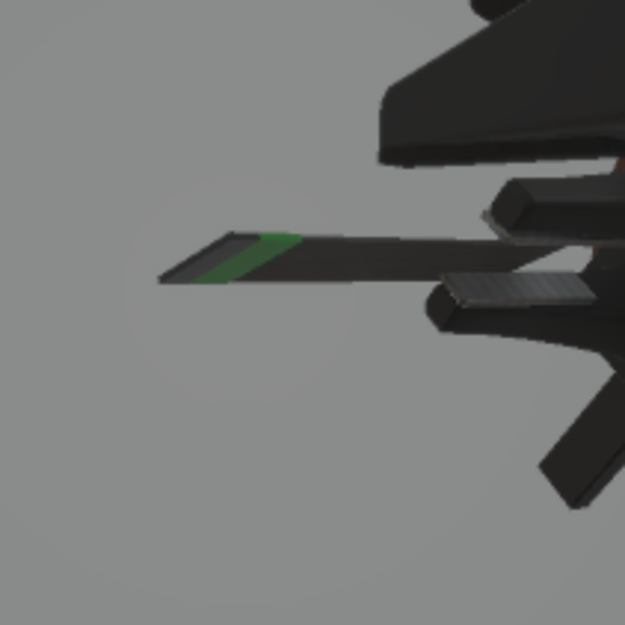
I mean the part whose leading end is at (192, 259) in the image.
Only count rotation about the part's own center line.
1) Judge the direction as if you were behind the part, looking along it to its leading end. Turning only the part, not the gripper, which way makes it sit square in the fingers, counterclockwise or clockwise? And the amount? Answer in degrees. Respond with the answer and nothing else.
29° clockwise
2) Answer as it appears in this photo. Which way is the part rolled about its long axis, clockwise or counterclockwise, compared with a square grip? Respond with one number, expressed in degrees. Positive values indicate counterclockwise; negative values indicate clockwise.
-29
